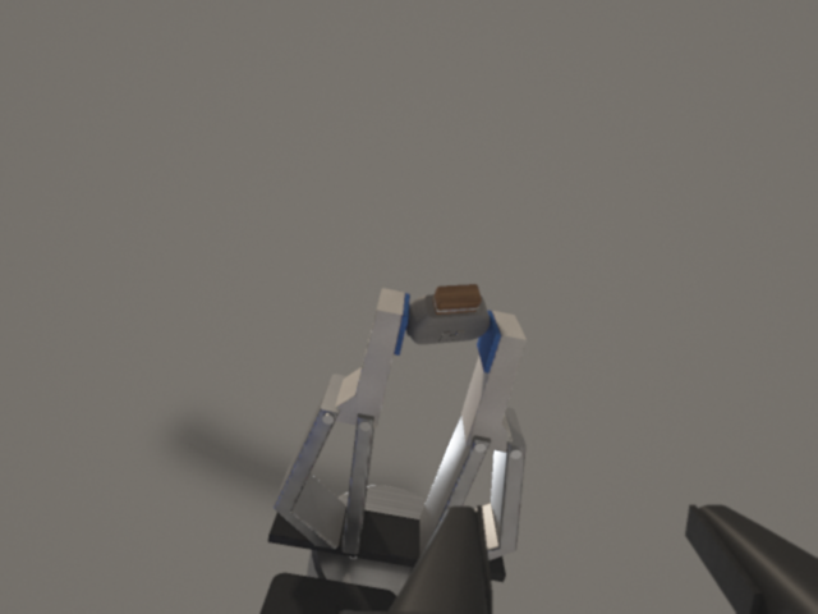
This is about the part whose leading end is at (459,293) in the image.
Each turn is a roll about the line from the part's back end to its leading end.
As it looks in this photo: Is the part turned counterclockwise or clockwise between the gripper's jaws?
counterclockwise

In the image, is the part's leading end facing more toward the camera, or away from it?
toward

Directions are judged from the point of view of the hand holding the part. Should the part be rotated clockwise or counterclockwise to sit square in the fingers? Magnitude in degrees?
counterclockwise, 18 degrees
